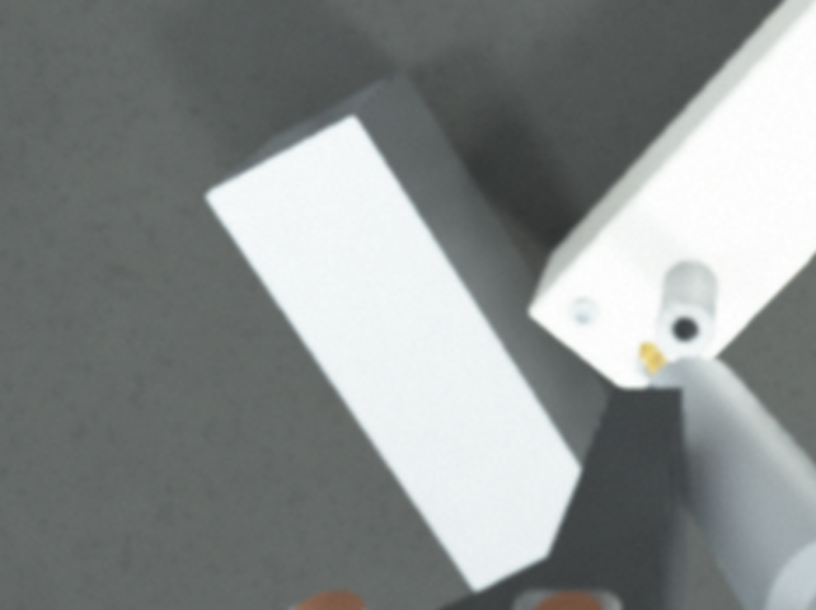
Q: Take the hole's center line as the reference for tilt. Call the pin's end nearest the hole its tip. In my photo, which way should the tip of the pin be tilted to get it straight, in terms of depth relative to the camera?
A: Toward the camera

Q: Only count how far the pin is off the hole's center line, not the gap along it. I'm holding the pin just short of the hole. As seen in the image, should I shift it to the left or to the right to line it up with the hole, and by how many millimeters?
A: To the right, 5.2 mm

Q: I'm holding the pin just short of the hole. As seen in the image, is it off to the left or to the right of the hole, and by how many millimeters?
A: To the left, 5.2 mm

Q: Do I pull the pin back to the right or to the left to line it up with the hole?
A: right

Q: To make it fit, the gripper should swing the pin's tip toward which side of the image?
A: Right

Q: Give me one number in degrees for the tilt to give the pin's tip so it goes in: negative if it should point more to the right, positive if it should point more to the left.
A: -15.3°

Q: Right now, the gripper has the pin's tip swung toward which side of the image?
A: Left

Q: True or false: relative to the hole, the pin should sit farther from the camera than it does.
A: False

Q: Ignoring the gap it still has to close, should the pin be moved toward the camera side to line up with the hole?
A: Yes

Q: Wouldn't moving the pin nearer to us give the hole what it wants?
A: Yes
